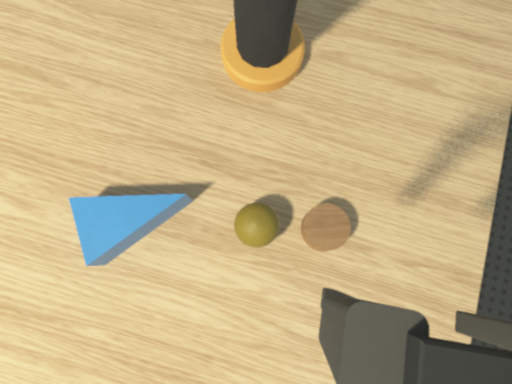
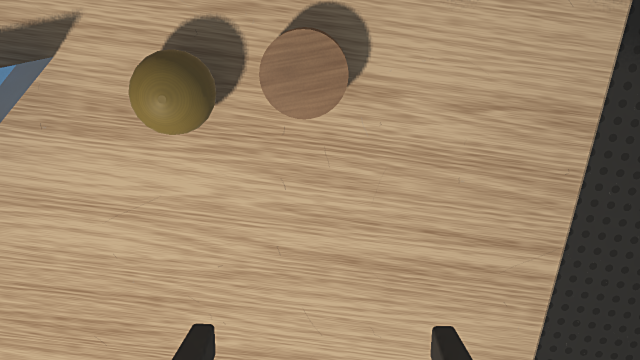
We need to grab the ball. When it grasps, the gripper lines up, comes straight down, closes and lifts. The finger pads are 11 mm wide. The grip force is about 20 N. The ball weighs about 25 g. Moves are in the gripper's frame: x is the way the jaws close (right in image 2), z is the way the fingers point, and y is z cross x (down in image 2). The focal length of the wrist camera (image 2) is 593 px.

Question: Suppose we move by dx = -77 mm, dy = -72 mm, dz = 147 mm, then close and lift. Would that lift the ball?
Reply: No.

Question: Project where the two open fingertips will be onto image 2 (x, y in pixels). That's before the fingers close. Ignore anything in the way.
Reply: (103, 41) and (228, 42)

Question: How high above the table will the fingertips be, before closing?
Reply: 27 mm

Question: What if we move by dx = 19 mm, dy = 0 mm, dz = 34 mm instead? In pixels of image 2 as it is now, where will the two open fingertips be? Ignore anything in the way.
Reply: (288, 285) and (469, 287)
